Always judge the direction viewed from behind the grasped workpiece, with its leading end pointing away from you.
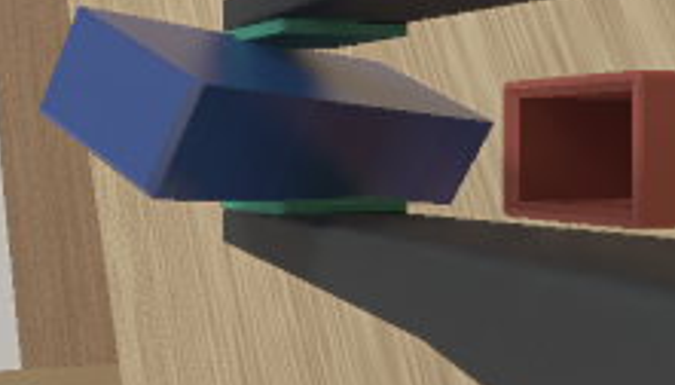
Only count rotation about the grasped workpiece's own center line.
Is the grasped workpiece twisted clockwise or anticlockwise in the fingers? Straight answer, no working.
clockwise
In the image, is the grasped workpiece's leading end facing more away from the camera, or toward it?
away
